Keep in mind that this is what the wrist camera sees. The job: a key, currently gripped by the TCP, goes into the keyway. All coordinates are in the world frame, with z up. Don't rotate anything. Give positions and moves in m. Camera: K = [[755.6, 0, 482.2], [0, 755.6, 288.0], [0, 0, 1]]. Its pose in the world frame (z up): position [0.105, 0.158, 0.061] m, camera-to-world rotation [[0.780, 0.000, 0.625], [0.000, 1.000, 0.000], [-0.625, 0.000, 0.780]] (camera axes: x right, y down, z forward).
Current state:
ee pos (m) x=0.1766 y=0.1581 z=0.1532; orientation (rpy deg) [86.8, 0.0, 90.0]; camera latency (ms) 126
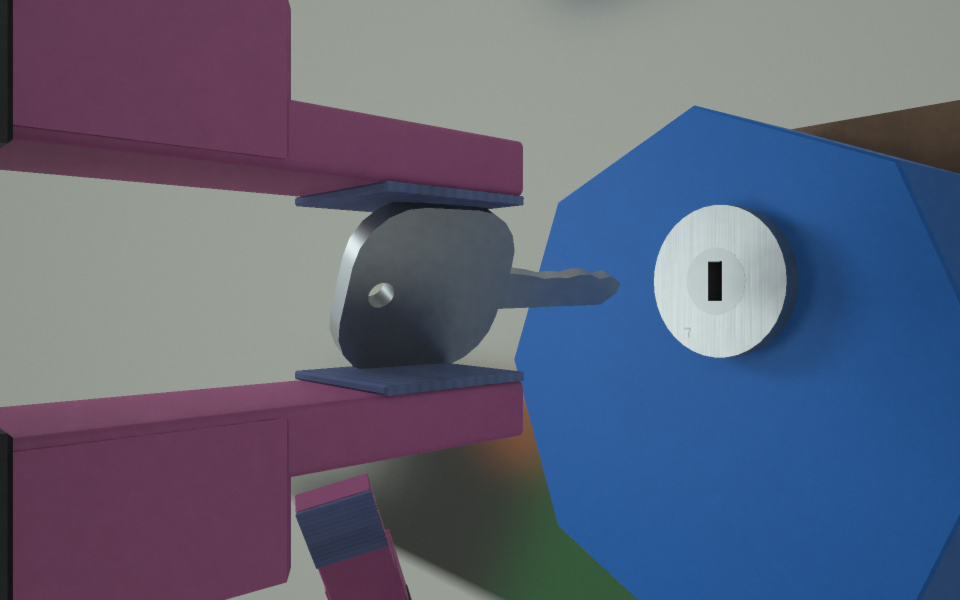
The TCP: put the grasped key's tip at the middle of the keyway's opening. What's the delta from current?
x=0.0198 y=-0.0007 z=-0.0075

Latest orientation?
[86.8, 0.0, 90.0]
